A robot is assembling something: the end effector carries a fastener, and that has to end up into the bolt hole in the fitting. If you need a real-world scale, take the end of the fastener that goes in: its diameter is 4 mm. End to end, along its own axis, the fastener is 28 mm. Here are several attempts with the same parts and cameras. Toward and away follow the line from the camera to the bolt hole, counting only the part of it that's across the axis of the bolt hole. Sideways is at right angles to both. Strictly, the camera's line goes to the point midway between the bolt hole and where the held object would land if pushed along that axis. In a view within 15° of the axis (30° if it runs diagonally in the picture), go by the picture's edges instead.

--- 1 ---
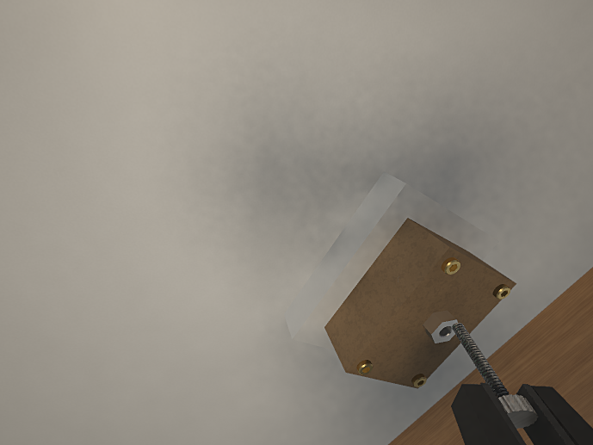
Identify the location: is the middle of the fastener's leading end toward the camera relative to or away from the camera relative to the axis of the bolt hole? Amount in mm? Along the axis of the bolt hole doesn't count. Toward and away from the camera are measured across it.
toward, 4.6 mm
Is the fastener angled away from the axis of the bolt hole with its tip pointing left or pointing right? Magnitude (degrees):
right, 13 degrees
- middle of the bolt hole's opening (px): (445, 331)

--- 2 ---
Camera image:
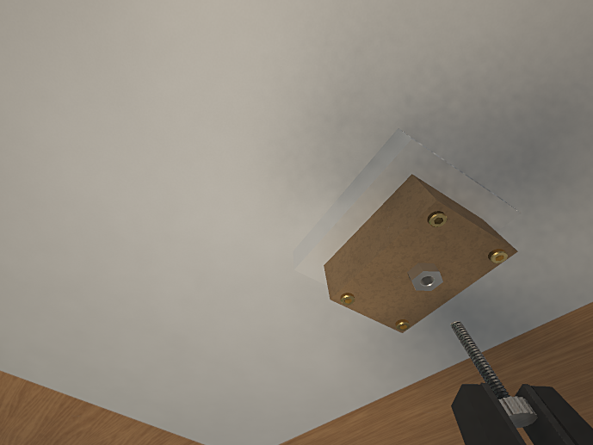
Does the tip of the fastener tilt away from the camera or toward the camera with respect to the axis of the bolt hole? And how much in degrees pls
toward, 1 degree
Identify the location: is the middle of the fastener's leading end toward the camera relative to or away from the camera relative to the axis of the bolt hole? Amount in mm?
away, 4.0 mm
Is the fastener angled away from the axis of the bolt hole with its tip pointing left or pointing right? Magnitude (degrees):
left, 2 degrees
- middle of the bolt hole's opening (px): (427, 281)

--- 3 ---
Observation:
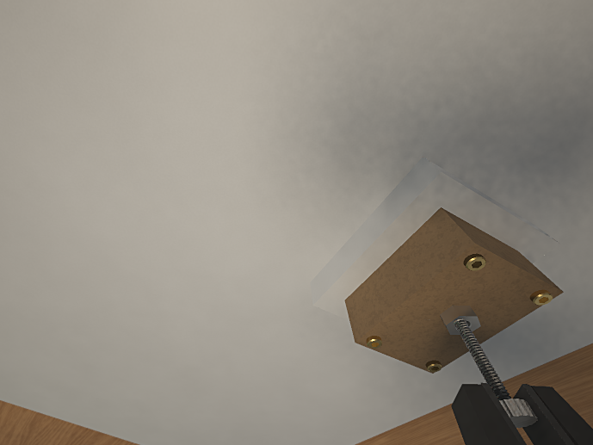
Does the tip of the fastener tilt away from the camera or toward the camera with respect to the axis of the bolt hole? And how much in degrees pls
toward, 4 degrees
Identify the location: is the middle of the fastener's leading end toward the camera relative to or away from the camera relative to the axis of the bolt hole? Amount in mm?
toward, 7.5 mm
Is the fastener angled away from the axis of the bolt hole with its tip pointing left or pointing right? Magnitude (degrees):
right, 2 degrees
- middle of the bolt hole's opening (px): (463, 325)

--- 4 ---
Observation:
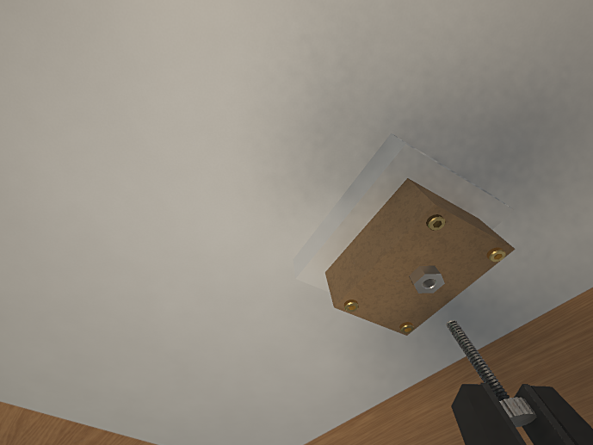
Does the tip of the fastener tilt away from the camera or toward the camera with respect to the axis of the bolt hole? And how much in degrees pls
toward, 4 degrees
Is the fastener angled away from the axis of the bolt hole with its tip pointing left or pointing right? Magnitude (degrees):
left, 1 degree
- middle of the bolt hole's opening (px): (429, 283)

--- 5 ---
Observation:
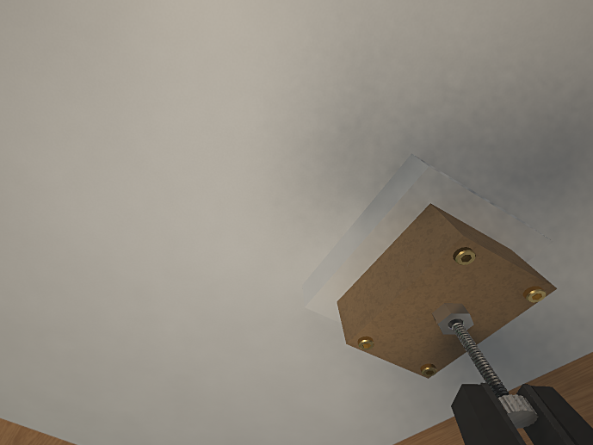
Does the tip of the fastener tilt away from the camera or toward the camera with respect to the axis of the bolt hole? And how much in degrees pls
0 degrees
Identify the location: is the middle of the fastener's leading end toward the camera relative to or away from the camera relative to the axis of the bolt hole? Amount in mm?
0.0 mm
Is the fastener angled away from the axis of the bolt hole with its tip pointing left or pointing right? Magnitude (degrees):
0 degrees
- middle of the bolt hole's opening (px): (455, 324)
